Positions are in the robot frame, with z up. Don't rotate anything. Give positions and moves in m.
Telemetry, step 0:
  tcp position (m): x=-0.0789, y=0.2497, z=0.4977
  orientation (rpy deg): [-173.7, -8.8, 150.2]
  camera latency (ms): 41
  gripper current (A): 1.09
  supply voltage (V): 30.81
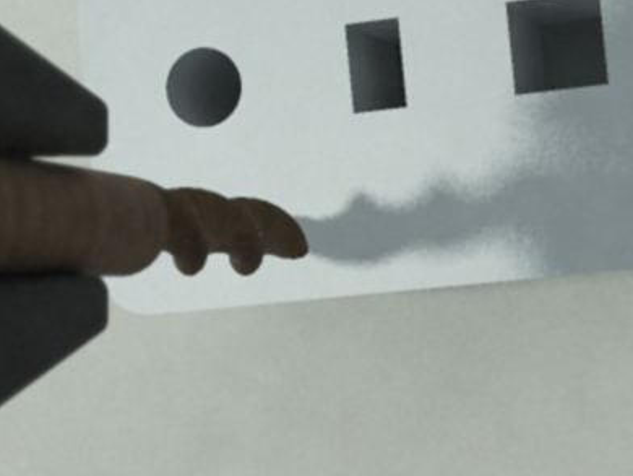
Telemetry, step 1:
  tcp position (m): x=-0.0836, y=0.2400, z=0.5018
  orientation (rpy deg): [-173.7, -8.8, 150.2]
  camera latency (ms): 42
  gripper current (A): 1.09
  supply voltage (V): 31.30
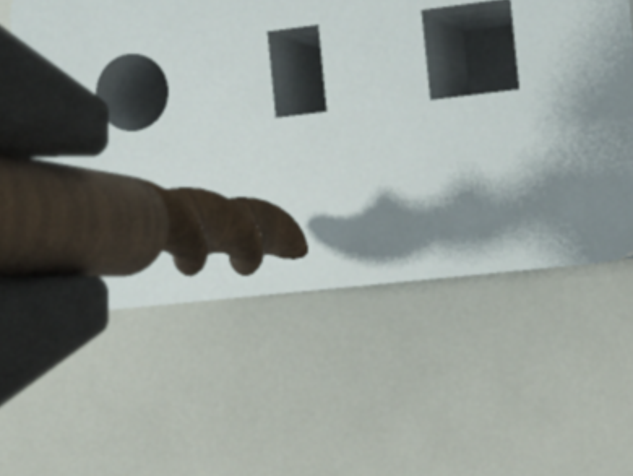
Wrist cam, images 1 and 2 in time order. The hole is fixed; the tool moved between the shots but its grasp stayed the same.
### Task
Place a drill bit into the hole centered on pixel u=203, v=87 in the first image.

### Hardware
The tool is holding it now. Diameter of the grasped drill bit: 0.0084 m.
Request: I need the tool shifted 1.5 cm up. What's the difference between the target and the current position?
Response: x=0.0000, y=0.0000, z=0.0150
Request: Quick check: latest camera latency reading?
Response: 42 ms
